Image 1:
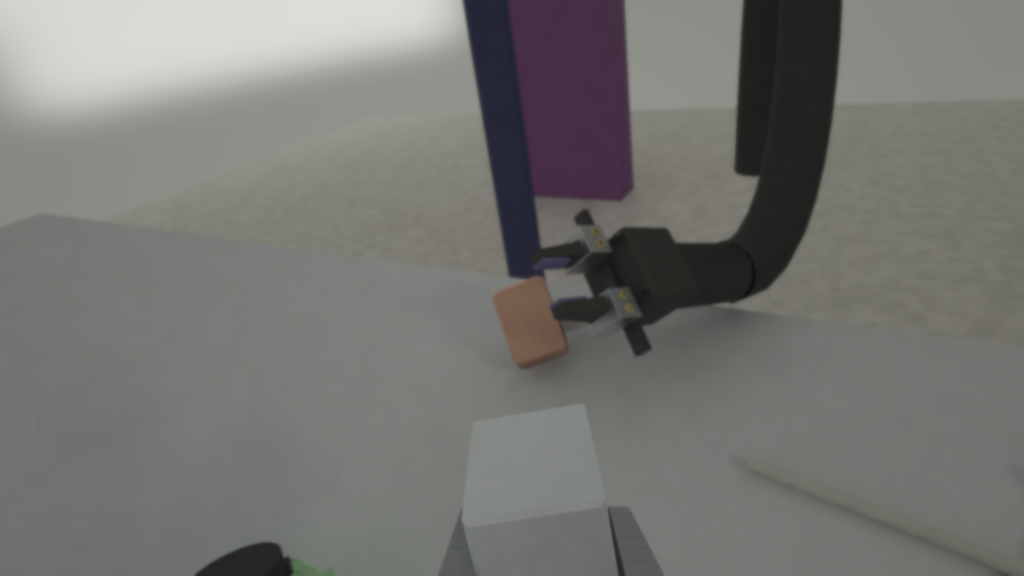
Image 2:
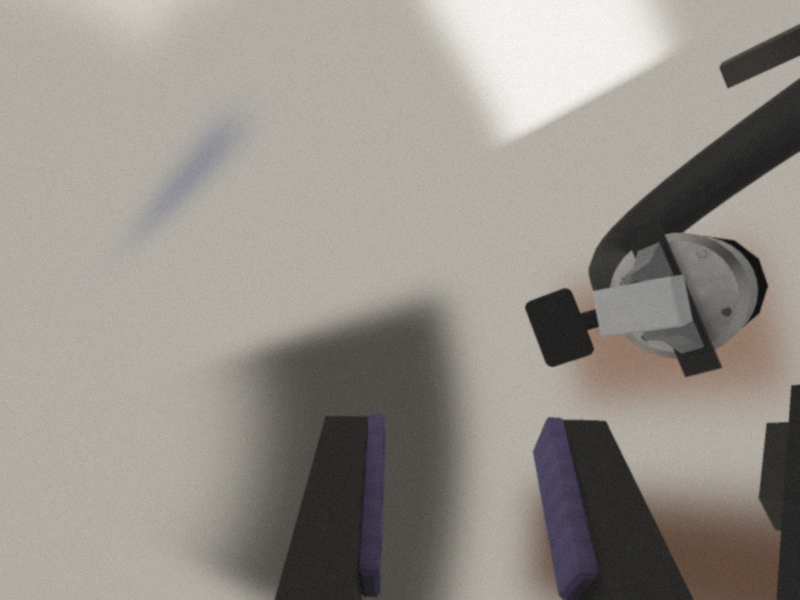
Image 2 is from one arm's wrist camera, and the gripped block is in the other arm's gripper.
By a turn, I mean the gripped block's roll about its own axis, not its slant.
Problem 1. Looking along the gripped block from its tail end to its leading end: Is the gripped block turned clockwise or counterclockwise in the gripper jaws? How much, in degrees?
11 degrees counterclockwise

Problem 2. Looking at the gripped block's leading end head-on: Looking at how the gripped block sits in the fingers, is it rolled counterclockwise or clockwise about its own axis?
clockwise

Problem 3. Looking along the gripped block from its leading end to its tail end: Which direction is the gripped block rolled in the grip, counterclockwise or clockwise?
clockwise

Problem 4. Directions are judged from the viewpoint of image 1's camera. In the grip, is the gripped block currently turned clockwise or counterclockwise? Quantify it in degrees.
11 degrees counterclockwise
